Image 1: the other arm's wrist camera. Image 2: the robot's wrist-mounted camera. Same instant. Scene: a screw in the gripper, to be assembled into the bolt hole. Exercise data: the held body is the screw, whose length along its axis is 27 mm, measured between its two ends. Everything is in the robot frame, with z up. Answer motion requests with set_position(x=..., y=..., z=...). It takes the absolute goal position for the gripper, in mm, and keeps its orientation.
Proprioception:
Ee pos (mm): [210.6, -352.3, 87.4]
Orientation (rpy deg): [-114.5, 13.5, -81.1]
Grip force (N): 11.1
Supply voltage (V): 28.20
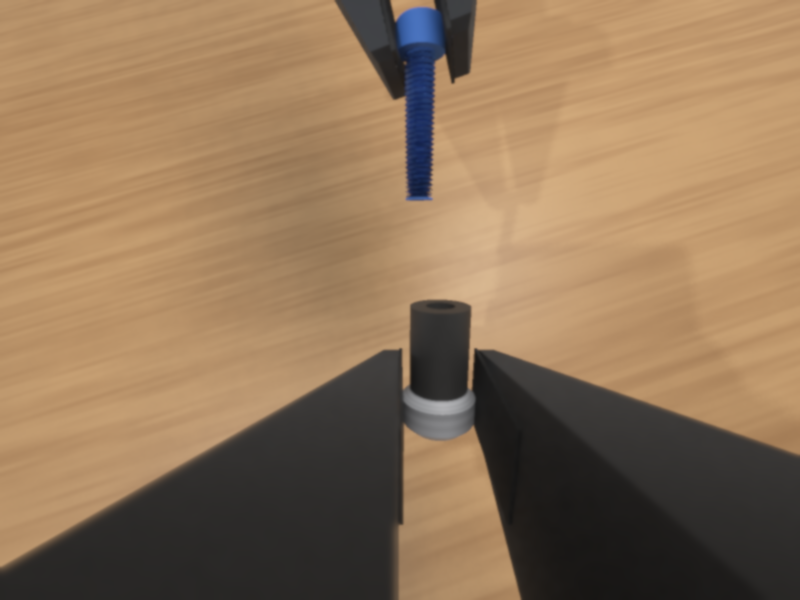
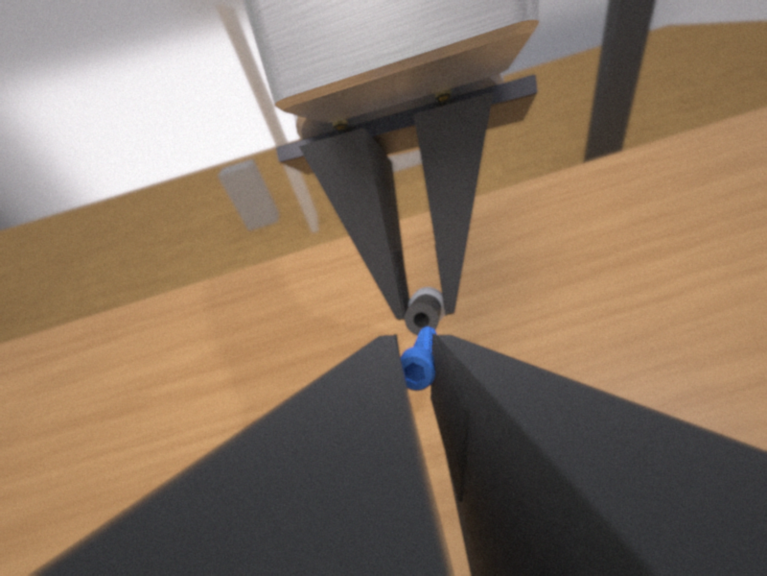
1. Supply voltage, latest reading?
28.20 V
